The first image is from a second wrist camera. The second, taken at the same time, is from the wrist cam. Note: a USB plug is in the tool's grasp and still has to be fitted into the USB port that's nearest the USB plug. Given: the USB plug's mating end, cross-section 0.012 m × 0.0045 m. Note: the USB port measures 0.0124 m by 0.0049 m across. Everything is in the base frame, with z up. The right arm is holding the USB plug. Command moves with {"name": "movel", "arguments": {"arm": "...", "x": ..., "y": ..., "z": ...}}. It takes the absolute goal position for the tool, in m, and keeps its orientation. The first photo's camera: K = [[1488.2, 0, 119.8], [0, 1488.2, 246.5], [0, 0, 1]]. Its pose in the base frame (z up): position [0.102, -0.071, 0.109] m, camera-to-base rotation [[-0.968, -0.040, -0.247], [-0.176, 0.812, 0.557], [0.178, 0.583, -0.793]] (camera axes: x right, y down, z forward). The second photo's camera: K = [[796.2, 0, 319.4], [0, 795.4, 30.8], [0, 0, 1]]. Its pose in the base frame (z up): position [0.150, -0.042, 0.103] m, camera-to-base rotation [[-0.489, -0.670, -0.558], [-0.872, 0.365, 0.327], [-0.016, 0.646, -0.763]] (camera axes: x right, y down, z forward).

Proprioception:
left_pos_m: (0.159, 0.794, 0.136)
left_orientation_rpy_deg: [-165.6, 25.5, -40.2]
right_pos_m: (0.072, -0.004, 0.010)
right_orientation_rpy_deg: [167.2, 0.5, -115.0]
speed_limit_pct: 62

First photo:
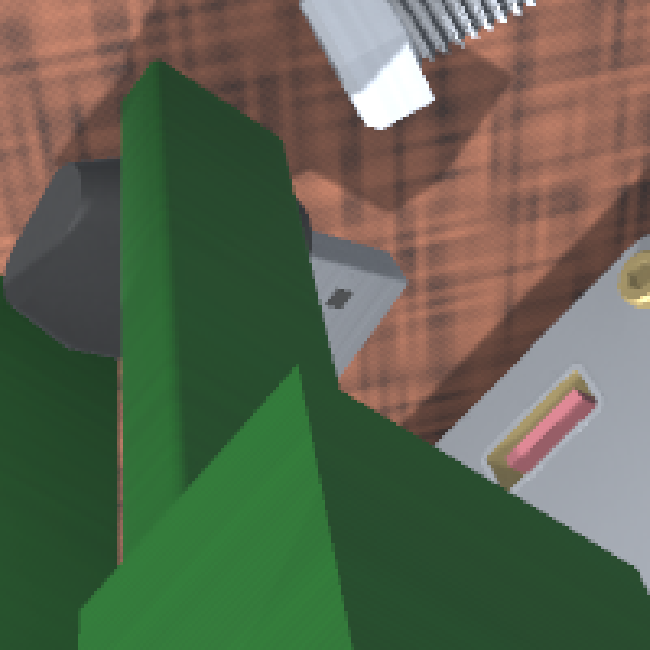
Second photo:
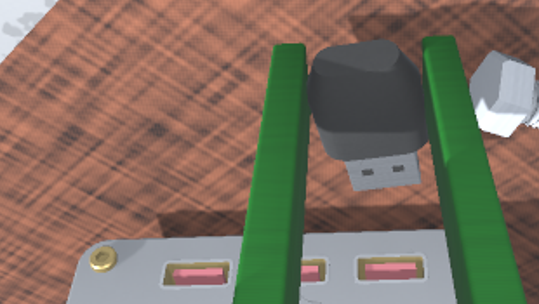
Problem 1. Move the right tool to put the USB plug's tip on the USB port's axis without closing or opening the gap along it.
{"name": "movel", "arguments": {"arm": "right", "x": 0.072, "y": -0.004, "z": 0.015}}
